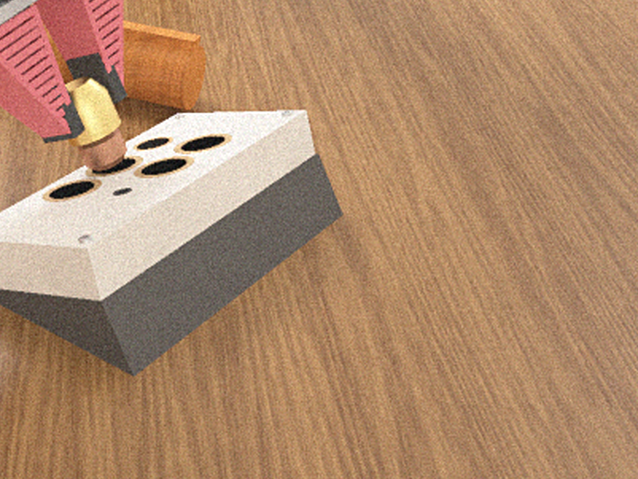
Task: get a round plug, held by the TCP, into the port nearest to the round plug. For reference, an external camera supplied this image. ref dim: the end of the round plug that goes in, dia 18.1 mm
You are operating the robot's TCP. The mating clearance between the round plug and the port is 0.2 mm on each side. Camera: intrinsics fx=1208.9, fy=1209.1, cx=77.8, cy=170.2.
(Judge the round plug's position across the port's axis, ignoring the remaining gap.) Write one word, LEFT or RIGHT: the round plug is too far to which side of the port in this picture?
LEFT
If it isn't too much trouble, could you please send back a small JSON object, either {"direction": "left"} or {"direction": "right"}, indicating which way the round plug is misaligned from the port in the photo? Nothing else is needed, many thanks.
{"direction": "left"}
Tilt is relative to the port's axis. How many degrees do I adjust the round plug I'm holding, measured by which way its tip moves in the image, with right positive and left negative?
-10°
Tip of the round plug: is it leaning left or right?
Right.
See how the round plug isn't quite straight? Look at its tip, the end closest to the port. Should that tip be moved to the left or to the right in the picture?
Left
